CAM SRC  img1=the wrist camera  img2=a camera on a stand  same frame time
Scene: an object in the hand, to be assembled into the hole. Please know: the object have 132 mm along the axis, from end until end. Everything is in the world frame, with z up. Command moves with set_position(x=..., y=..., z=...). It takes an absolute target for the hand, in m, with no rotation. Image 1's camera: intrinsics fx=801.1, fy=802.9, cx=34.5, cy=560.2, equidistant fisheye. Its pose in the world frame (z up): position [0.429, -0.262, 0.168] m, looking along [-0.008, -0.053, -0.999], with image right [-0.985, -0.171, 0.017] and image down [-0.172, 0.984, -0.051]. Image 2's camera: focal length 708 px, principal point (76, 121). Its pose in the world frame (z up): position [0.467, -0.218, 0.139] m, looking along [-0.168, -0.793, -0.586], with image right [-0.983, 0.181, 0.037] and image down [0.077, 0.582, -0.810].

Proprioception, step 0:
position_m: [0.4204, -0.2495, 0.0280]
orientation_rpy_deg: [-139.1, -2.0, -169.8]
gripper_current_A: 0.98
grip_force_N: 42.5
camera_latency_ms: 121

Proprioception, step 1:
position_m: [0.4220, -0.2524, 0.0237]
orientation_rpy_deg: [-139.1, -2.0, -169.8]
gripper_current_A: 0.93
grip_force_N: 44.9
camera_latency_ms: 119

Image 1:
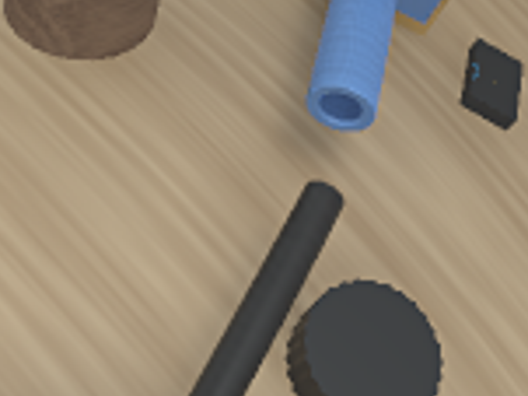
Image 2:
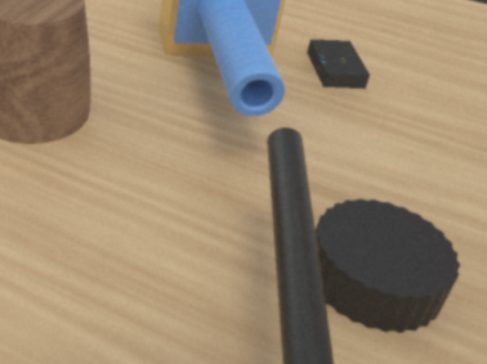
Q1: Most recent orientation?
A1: [-139.1, -2.0, -169.8]
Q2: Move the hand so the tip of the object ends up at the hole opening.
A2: set_position(x=0.4178, y=-0.2793, z=0.0201)
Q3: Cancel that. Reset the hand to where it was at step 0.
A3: set_position(x=0.4204, y=-0.2495, z=0.0280)
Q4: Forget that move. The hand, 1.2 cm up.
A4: set_position(x=0.4220, y=-0.2524, z=0.0357)
